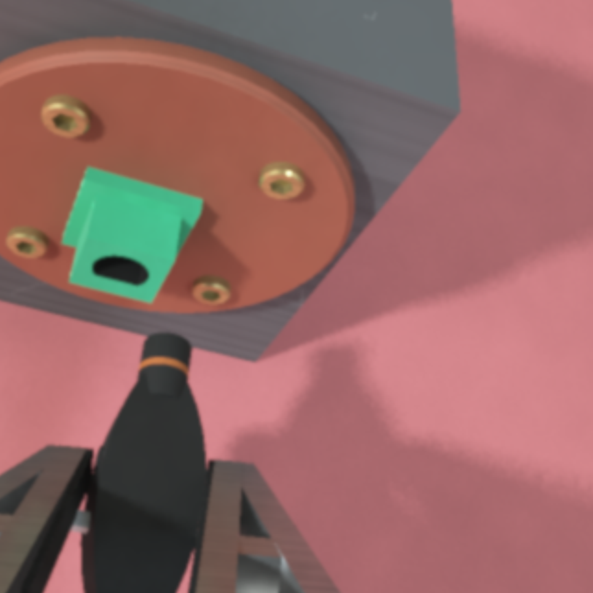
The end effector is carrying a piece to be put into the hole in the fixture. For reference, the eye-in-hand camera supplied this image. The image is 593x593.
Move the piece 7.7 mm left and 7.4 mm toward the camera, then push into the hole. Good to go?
No. Swing the piece's tail end 2° away from the camera, pivoting on its tip. Then make that move, and guide it straight in.

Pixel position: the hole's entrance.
[120, 271]

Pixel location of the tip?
[168, 344]

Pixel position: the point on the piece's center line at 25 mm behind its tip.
[139, 530]

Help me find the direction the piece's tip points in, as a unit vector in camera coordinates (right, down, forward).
[0.06, -0.77, 0.63]

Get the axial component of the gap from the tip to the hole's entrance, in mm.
5.4 mm

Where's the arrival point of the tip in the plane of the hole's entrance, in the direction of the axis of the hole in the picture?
[173, 310]

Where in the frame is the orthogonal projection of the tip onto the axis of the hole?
[113, 307]
